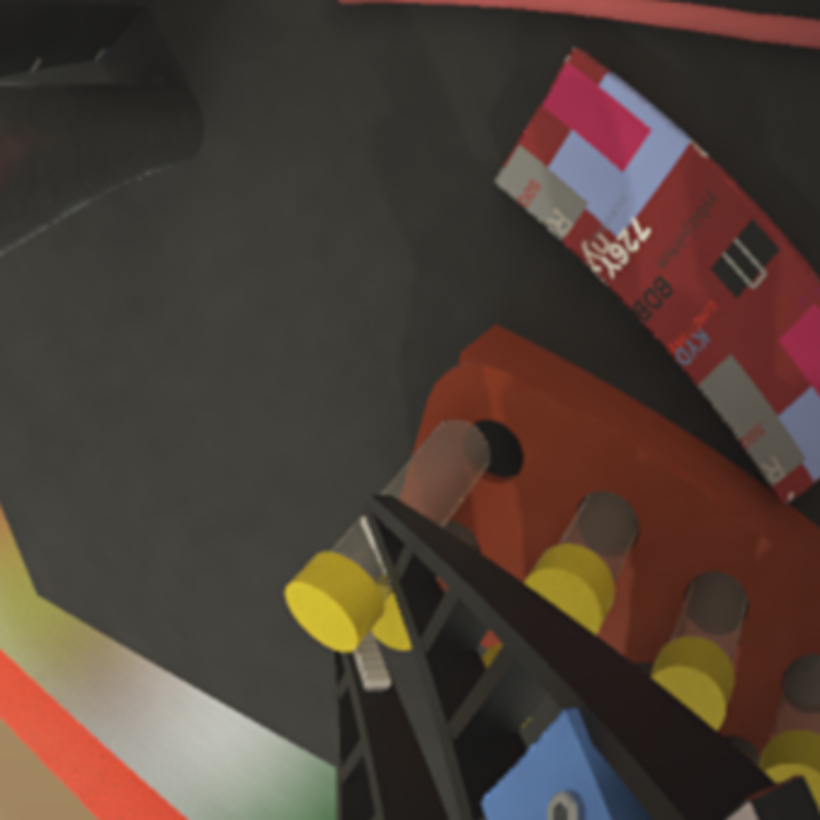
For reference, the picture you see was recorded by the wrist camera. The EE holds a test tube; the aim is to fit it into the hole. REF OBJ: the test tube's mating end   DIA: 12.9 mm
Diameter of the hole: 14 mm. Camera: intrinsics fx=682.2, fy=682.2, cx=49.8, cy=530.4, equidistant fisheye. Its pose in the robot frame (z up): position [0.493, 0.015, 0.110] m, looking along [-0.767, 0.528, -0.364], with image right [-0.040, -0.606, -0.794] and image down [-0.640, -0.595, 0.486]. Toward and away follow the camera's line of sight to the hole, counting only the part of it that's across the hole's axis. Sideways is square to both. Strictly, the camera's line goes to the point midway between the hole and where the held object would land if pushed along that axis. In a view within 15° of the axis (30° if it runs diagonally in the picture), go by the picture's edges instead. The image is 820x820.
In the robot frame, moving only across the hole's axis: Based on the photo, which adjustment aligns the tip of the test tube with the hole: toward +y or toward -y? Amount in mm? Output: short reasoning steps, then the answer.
Move toward the bottom of the picture ≈ 5.3 mm, along [-0.23, -0.97, 0.00]
Move further from the camera ≈ -2.0 mm, along [-0.97, 0.23, 0.00]
y: 5.3 × -0.97 + -2.0 × 0.23 = -5.6 mm
=> -y, 5.6 mm
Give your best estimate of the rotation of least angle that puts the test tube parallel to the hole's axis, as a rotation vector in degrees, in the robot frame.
[-3, 11, 0]
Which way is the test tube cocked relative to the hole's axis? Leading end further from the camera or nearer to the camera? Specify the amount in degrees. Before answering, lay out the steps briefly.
Leading end at x=464, y=443
50 mm back along its center line: x=322, y=615
If it were straight, that would be at x=324, y=577
The difference has a component of 31.8 px further from the camera
At about 3.73 px/mm, that's 31.8 / 3.73 = 8.5 mm
Its tail end leans asin(8.5 / 50) = 10° that way, so its leading end points nearer to the camera
=> Nearer, 10 degrees
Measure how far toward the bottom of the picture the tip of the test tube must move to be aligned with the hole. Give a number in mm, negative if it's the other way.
5.3
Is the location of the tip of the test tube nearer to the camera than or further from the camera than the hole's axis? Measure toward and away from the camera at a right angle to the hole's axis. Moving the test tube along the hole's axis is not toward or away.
Further
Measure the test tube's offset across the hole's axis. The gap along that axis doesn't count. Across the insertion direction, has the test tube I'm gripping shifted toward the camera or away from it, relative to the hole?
It has shifted away from the camera.
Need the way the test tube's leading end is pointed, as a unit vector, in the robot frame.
[0.19, 0.04, -0.98]
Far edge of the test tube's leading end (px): x=451, y=457
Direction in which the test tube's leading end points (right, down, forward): [0.75, -0.62, 0.24]
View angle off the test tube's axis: 46 degrees
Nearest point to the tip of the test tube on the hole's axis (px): x=488, y=457
